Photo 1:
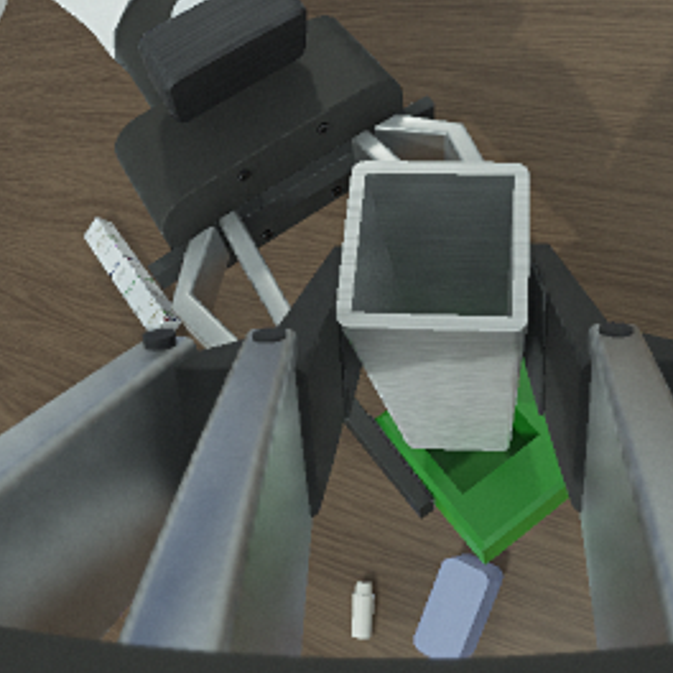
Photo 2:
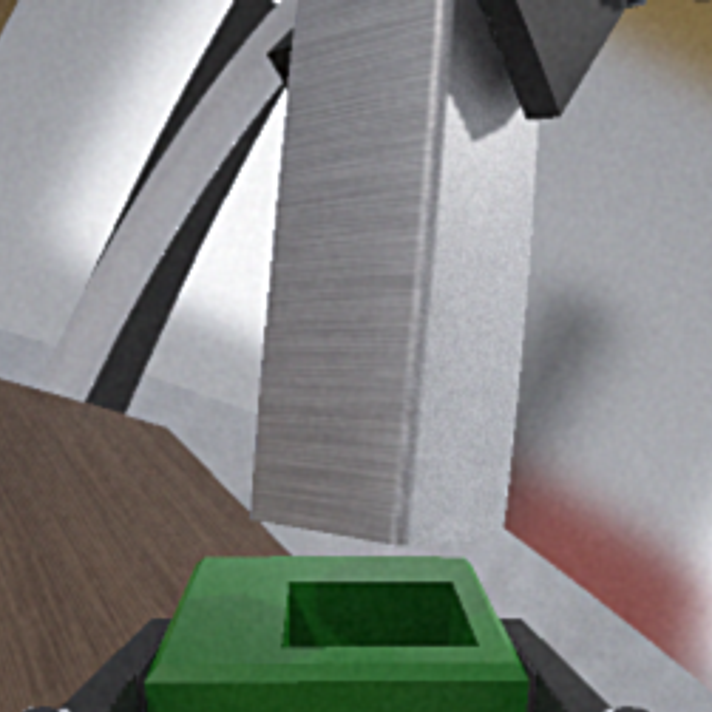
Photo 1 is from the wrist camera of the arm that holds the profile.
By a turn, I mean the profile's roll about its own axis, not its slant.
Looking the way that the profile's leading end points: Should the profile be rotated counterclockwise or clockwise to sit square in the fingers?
counterclockwise

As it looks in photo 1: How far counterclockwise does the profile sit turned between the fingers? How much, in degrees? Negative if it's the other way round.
-4
